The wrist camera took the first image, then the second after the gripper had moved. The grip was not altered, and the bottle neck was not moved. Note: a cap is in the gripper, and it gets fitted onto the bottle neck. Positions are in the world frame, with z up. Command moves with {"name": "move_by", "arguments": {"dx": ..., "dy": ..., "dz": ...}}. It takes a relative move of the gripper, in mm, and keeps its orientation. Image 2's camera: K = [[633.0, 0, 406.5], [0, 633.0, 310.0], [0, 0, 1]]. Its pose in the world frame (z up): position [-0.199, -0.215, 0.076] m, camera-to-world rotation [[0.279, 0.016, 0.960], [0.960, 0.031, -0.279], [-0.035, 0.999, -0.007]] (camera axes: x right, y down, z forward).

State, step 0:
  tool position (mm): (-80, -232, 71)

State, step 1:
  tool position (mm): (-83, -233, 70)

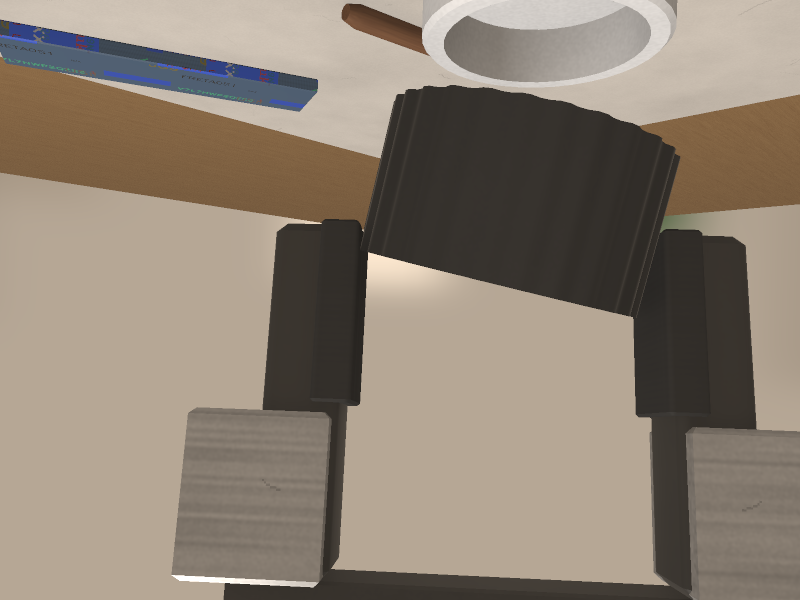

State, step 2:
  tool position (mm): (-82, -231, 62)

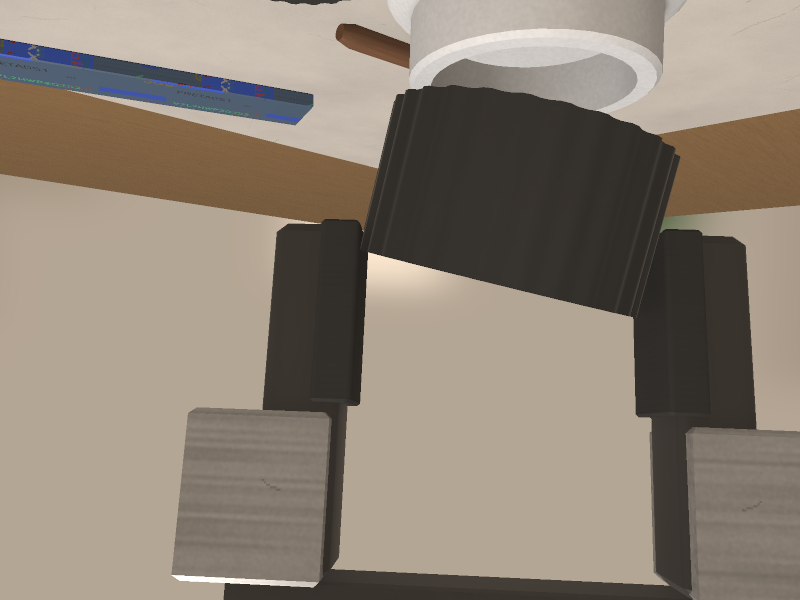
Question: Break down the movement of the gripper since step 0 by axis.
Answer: (-2, 1, -9)
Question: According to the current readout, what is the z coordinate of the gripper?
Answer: 62
